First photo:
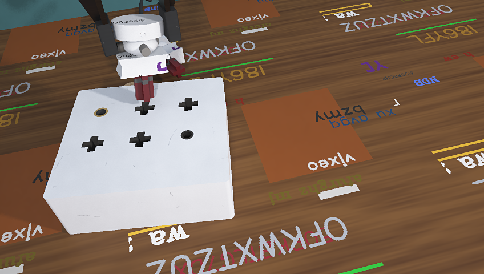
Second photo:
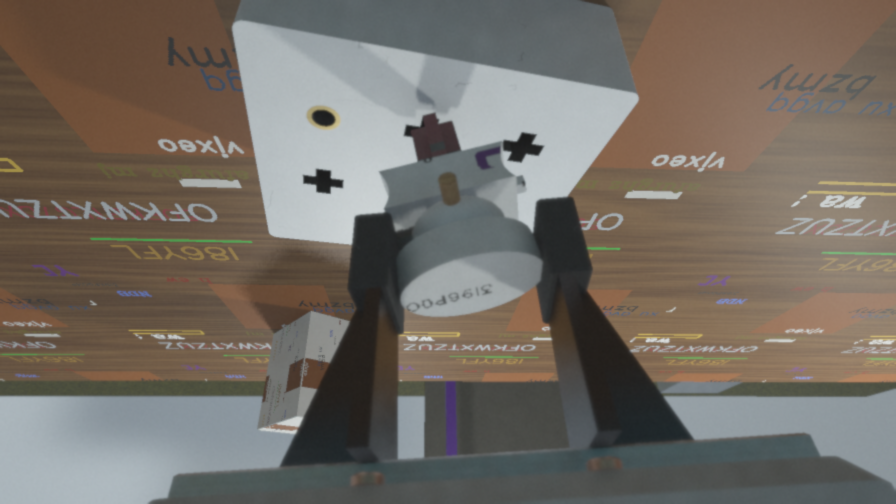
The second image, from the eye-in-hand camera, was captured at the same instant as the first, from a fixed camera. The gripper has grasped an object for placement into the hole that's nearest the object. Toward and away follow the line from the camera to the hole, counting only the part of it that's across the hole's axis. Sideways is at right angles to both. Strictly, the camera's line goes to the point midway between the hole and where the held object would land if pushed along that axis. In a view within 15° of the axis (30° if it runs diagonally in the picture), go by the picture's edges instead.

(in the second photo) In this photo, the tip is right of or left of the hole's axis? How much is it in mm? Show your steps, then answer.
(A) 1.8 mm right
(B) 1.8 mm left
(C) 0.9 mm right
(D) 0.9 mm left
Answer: Tip at (432, 130), hole at (426, 133)
Gap along the axis ≈ 4.2 mm
Pushed straight in, it lands at (432, 119)
Its miss has a component of 5.8 px right
Scale that way ≈ 3.31 px/mm
Offset = 5.8 / 3.31 = 1.8 mm
Answer: A
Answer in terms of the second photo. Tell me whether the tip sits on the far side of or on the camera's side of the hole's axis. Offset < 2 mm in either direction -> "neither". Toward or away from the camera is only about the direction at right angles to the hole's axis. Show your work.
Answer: The second photo: tip at (432, 130), hole at (426, 133)
The first photo: tip at (145, 98), hole at (144, 108)
Let g be the gap along the axis, d the offset away from the second photo's camera, and s the offset to the right in the second photo
s ≈ 1.7 mm
In the second photo it looks -1.0 mm out along the axis: 0.73 g + 0.69 d - 0.01 s = -1.0
In the first photo it looks 6.8 mm out along the axis: 0.78 g - 0.62 d - 0.06 s = 6.8
Solving: g = 4.2 mm, d = -5.9 mm
Answer: Camera's side
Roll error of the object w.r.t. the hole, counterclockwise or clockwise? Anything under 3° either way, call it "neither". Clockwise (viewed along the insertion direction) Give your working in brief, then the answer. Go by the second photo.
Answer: Across its tip, its midline runs from (413, 135) to (452, 125)
Matched to the hole, that would run from (412, 129) to (452, 131)
So it's rolled about 21° counterclockwise
Answer: Counterclockwise
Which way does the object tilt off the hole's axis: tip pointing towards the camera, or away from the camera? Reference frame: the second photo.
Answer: Away
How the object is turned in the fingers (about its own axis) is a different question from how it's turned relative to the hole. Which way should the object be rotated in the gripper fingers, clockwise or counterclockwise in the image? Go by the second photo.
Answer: Clockwise
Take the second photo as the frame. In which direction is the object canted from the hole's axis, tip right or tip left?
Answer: Left
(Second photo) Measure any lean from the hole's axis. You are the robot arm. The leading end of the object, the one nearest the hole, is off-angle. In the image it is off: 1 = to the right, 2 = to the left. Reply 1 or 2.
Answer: 2
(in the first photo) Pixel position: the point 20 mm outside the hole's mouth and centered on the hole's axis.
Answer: (137, 85)
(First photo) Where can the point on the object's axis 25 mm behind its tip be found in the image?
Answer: (141, 65)
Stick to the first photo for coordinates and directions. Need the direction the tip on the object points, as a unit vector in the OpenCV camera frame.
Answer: [-0.05, 0.83, 0.56]
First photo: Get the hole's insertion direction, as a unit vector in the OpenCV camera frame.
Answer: [0.06, 0.70, 0.71]
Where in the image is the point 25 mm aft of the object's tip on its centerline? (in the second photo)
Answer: (447, 188)
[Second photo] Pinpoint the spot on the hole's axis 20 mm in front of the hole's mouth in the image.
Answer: (426, 185)
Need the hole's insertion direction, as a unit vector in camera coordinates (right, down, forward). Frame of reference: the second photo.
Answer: [-0.01, -0.87, 0.49]
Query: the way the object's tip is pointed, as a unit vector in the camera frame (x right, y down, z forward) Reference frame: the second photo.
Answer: [-0.18, -0.77, 0.61]
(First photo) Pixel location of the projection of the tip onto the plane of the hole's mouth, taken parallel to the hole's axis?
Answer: (146, 102)
